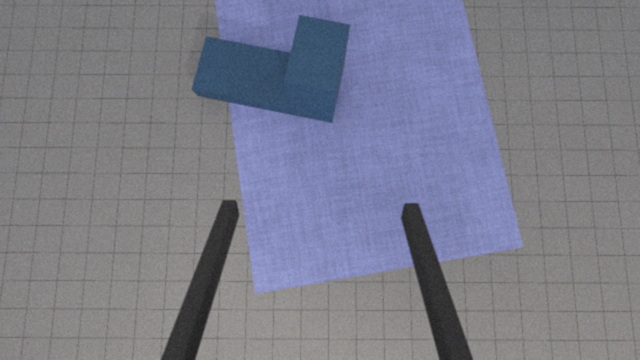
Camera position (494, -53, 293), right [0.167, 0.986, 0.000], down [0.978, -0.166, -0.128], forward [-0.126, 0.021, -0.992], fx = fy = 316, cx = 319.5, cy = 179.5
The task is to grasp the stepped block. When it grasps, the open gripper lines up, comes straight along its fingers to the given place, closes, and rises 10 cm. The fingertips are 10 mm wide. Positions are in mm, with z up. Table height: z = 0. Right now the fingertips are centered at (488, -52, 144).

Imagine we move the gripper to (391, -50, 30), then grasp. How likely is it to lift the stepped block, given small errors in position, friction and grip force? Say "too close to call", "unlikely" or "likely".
too close to call

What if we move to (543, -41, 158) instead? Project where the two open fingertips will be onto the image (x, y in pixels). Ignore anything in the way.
(276, 333) and (465, 337)

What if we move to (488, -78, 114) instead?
(206, 217) and (343, 219)

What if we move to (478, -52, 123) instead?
(245, 189) and (387, 191)

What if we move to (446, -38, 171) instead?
(240, 94) and (431, 97)
